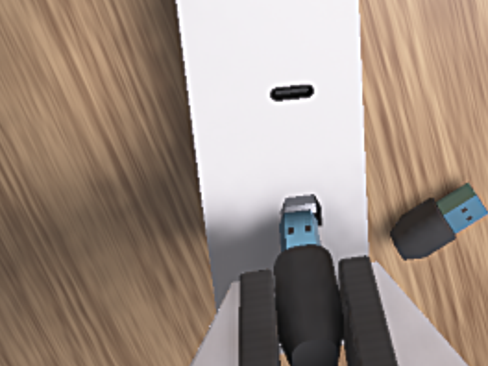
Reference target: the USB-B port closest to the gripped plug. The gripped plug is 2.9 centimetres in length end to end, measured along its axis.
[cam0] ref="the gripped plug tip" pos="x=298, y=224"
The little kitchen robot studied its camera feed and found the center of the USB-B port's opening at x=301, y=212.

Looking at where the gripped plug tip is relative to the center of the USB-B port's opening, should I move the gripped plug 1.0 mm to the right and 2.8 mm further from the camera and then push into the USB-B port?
Not yet. That move goes the wrong way. Shift the gripped plug 1.0 mm to the right and 2.8 mm nearer to the camera. Then slide it straight in.

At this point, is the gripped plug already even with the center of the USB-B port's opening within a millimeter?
Yes
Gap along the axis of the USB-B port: 0.2 mm
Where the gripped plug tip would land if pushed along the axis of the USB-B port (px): x=297, y=224
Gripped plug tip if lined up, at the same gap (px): x=301, y=212
